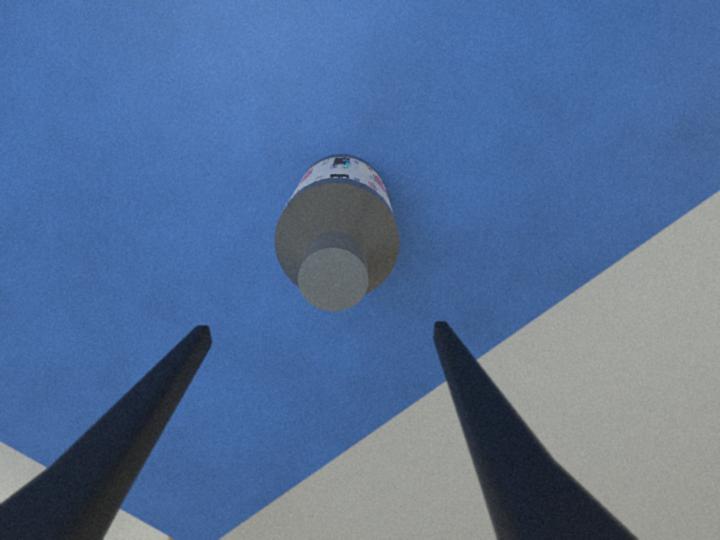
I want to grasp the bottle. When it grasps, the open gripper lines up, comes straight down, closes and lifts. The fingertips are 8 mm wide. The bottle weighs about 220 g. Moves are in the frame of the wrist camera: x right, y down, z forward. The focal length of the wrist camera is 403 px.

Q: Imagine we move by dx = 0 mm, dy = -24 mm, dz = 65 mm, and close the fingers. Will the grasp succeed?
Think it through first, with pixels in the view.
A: Open fingertips: [265, 255] and [406, 253]
Their height above the table: 113 mm
Way in: clear.
The fingers overlap it by 20 mm from their tips.
Width at the pads: 27 mm
Once gripped, the pads press on it about 5° from head-on.
Weight: about 220 g
Center of mass: [339, 222], 3 mm horizontally from the middle of where it's gripped
The pads can hold that.
Answer: Yes
